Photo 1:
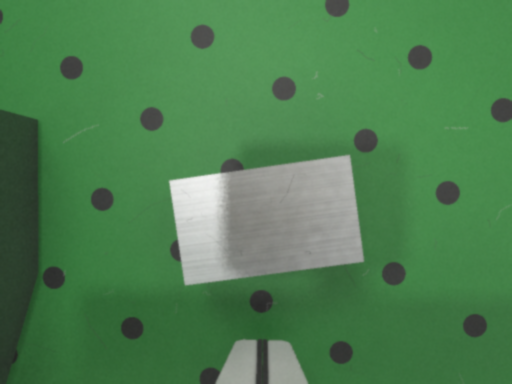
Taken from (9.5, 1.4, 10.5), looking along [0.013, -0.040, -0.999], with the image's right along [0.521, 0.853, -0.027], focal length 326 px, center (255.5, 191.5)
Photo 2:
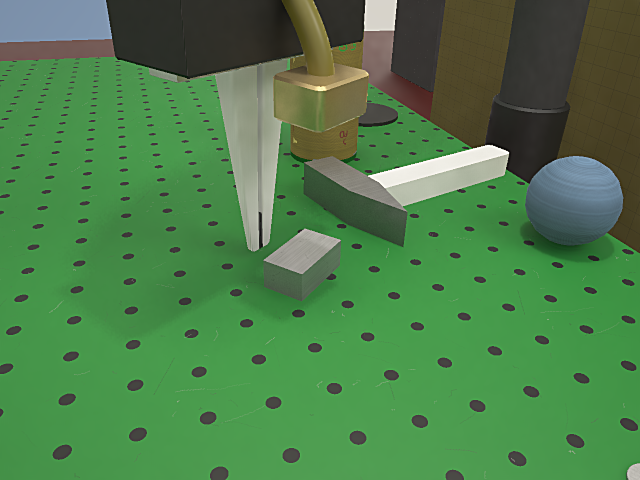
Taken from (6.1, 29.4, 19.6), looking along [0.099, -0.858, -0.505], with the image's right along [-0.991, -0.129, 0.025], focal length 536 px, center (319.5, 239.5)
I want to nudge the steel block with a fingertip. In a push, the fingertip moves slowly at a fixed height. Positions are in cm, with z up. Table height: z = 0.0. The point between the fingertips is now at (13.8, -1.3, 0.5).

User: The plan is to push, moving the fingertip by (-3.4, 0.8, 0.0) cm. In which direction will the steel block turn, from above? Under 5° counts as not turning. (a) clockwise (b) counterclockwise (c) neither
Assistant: a
